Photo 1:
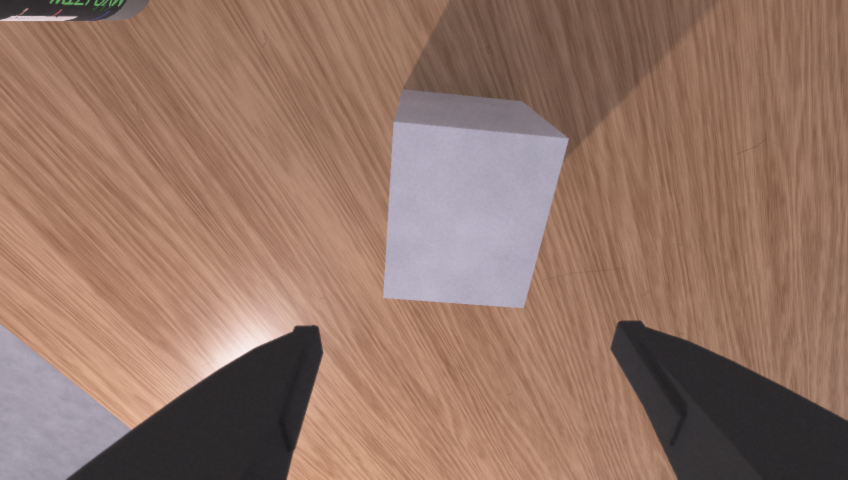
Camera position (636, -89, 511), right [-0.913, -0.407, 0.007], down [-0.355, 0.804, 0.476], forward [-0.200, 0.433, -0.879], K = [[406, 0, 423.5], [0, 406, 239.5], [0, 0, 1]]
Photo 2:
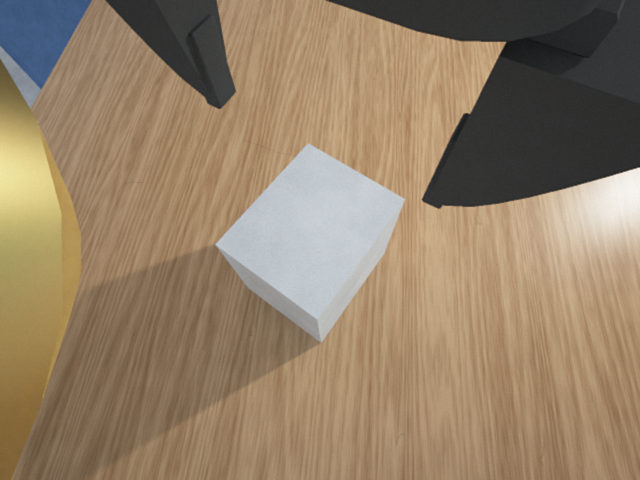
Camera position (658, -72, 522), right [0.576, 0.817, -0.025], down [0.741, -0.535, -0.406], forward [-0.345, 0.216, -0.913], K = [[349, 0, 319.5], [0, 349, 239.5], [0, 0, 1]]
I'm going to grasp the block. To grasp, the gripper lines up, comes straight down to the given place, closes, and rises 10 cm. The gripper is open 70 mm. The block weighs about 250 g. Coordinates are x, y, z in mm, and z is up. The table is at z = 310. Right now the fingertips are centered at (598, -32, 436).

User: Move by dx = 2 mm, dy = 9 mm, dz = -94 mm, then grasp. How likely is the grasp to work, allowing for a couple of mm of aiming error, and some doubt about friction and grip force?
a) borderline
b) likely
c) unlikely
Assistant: c
